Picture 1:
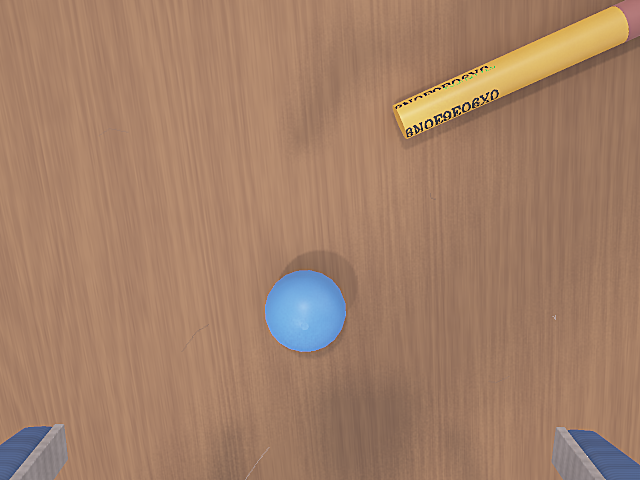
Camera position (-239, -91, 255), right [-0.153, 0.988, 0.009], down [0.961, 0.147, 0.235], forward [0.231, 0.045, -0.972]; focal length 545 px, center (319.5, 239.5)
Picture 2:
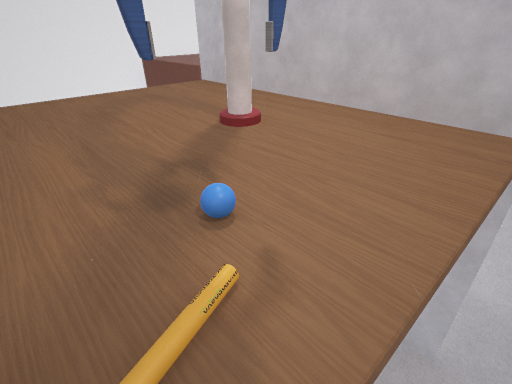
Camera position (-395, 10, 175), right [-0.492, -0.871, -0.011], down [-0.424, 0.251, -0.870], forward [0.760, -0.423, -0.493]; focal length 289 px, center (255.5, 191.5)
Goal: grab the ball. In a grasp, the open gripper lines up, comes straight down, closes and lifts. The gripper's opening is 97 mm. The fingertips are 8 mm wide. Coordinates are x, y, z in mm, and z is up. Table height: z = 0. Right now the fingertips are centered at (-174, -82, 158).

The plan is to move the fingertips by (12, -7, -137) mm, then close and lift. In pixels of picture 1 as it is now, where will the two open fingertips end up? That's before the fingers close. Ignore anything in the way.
(185, 281) and (401, 283)

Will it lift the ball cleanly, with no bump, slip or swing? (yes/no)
no
